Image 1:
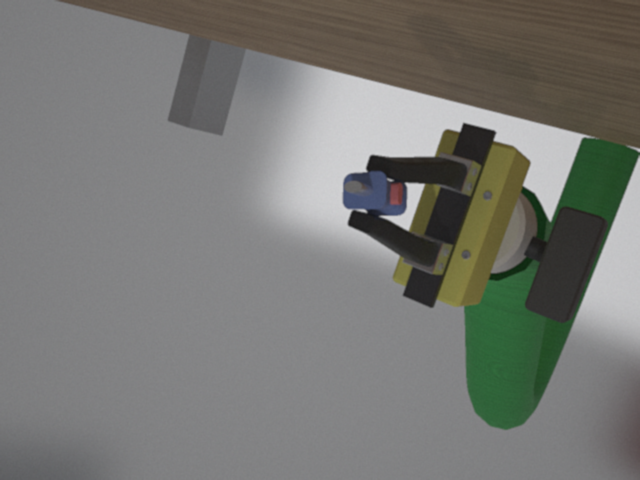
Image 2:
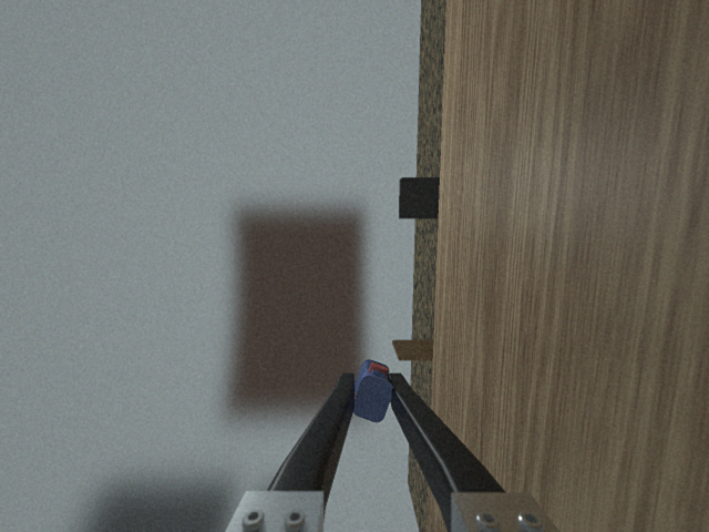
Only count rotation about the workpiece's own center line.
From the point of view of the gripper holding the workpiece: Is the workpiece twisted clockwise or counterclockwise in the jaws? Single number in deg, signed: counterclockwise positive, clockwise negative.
-19
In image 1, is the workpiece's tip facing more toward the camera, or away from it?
toward
